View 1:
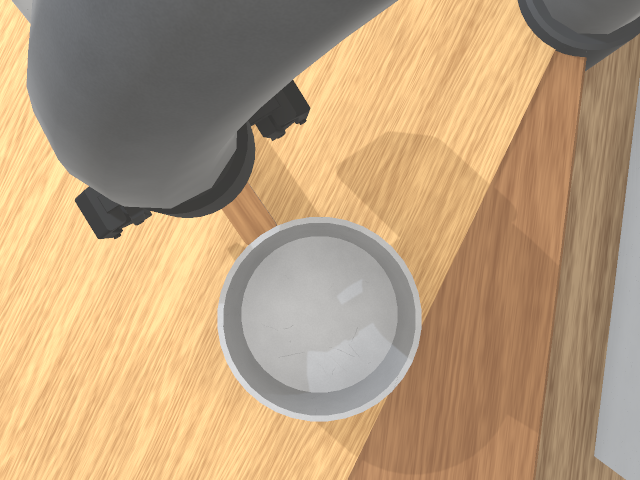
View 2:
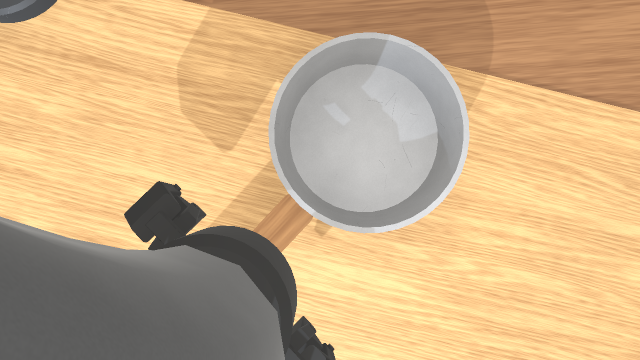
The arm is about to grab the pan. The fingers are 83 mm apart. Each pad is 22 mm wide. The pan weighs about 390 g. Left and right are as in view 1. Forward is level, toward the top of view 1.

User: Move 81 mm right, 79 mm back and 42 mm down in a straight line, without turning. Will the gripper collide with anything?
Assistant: Yes.
